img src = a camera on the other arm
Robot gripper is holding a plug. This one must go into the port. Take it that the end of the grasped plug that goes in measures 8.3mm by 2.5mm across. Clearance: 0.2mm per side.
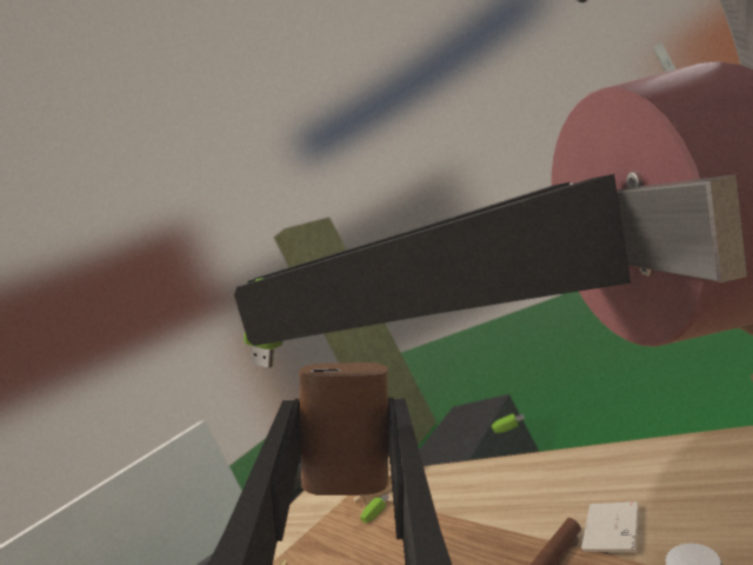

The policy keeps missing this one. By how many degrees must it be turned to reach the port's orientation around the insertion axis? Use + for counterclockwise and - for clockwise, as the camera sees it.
24.2°
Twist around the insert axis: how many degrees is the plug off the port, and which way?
24.2°, clockwise
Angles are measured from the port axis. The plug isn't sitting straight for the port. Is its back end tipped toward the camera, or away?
Toward
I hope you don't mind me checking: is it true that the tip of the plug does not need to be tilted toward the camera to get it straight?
No
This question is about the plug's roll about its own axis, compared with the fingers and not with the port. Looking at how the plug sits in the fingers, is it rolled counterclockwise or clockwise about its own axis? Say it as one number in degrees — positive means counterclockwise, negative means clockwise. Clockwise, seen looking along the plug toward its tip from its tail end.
-24.2
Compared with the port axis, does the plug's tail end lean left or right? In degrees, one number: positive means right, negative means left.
6.2
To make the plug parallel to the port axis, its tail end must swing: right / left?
Left
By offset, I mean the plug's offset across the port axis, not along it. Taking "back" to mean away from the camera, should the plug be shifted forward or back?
forward
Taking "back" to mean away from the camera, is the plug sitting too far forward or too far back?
too far back
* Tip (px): (261,364)
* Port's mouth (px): (325,370)
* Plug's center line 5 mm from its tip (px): (262,350)
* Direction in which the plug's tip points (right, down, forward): [-0.11, 0.98, 0.15]
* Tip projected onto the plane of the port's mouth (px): (261,371)
